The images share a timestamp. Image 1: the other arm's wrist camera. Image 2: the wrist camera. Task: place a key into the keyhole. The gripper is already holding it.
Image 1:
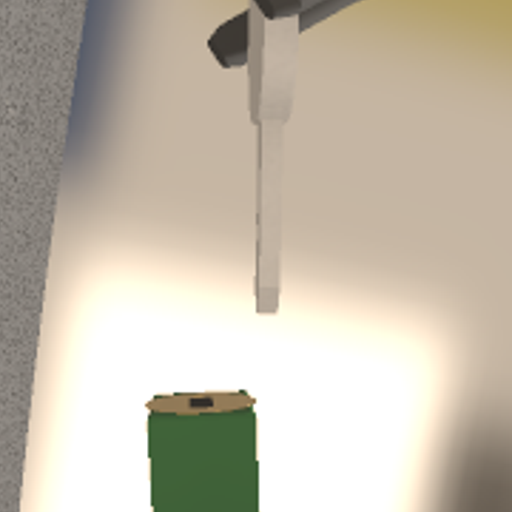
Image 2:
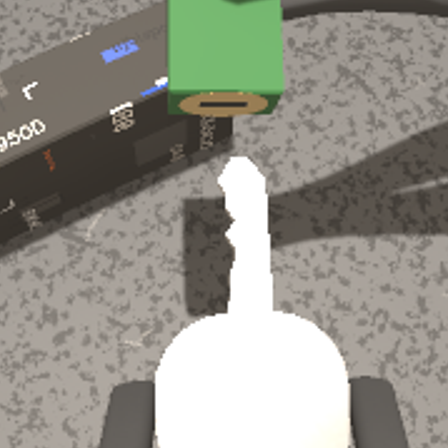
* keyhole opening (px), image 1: (200, 402)
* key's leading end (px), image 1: (266, 312)
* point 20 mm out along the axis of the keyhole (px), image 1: (192, 216)
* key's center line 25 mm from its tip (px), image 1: (270, 75)
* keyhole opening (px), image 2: (223, 104)
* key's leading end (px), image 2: (238, 159)
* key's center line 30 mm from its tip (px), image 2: (251, 393)
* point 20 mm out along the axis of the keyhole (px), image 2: (226, 246)
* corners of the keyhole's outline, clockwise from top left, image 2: (200, 101), (248, 102), (246, 107), (198, 107)
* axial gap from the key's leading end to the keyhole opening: 9.5 mm
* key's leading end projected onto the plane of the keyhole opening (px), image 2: (236, 89)
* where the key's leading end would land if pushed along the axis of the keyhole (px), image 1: (269, 401)
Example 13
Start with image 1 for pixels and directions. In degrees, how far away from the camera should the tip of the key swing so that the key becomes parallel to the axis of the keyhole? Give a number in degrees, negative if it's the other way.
-1.5
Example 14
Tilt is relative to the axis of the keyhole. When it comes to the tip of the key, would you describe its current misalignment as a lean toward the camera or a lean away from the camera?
Away
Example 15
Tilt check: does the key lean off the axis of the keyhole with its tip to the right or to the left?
left
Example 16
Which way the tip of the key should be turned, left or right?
It should be turned to the right.
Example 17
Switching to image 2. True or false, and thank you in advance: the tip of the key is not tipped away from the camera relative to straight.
False
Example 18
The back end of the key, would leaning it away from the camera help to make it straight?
Yes
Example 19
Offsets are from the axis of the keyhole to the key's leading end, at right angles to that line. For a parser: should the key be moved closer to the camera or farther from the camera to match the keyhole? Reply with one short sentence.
It should be moved farther from the camera.
